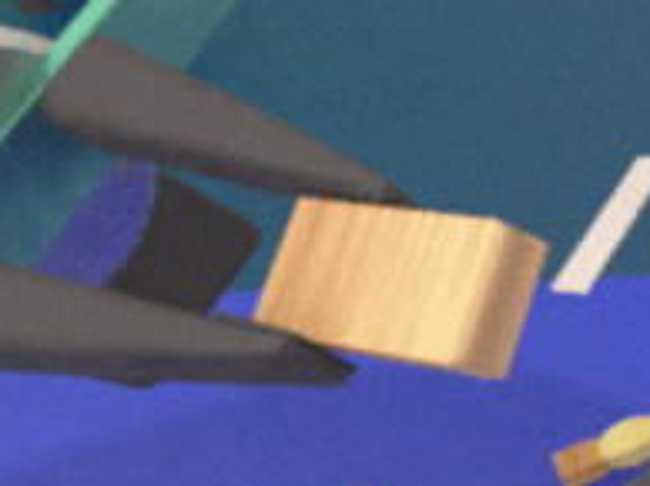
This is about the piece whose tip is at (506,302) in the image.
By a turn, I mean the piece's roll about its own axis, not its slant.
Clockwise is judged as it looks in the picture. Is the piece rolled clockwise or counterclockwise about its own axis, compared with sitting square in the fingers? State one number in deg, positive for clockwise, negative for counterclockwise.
-11
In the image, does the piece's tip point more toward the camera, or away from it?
Toward
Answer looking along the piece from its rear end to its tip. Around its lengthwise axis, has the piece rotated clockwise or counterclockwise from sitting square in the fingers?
Clockwise
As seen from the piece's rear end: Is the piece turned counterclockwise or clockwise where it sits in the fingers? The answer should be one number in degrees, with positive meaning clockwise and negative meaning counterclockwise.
11
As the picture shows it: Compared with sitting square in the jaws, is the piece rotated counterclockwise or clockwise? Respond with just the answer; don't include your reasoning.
Counterclockwise
